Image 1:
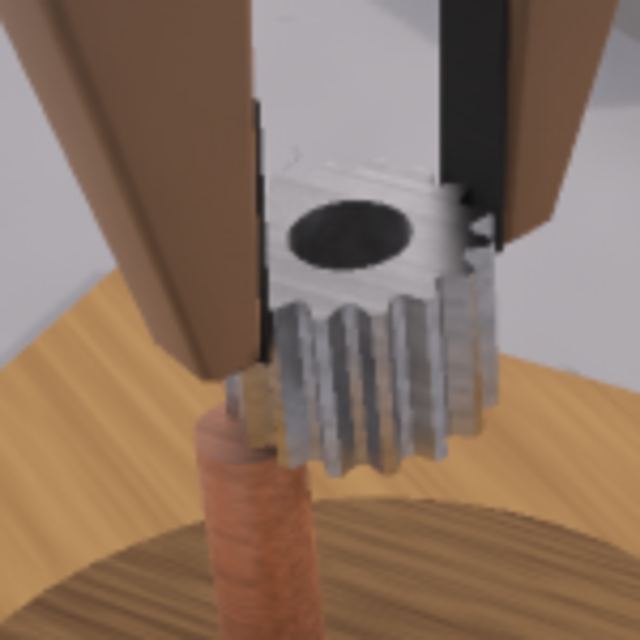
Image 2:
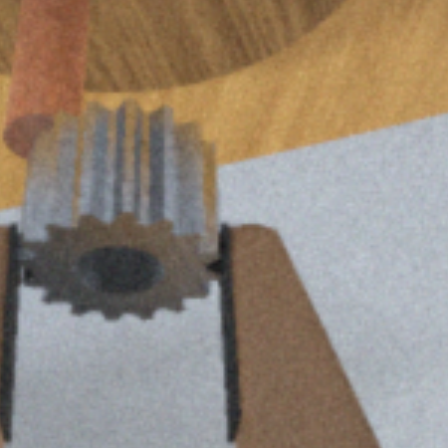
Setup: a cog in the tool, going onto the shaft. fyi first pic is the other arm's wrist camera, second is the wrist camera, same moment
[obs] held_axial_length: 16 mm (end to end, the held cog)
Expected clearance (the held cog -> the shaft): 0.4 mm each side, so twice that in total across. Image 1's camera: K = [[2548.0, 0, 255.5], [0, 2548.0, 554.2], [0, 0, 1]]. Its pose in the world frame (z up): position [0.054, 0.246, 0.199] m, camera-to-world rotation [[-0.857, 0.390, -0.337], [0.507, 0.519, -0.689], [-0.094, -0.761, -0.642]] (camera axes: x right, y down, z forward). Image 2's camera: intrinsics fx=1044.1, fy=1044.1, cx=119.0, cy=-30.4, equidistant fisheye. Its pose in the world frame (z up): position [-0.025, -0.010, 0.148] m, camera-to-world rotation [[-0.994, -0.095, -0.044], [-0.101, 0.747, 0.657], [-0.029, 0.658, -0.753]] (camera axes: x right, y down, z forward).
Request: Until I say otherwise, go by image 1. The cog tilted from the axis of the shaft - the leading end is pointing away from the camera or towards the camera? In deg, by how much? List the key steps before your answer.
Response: If it were straight, the cog would be seen about 53° from end-on
It's seen about 53° from end-on
Its back end leans 53 - 53 = 0°
Answer: 0°
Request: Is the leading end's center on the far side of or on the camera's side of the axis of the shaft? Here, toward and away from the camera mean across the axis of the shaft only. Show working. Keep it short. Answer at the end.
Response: Image 1: leading end at (363, 393), shaft at (248, 430)
Image 2: leading end at (122, 161), shaft at (41, 139)
Let g be the gap along the axis, d the offset away from image 1's camera, and s the offset to the right in image 1
s ≈ 10.1 mm
In image 1 it looks 2.0 mm out along the axis: 0.8 g + 0.6 d - 0.02 s = 2.0
In image 2 it looks 1.7 mm out along the axis: 0.77 g - 0.56 d + 0.29 s = 1.7
Solving: g = 0.5 mm, d = 2.9 mm
Answer: far side
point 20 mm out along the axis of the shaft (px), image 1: (224, 233)
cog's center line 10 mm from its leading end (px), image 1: (355, 297)
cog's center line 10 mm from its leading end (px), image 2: (120, 227)
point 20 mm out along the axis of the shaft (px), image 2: (27, 276)
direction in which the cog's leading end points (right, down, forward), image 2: [0.03, -0.66, 0.75]
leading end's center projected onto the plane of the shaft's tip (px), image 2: (122, 157)
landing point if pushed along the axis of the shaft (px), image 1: (363, 398)
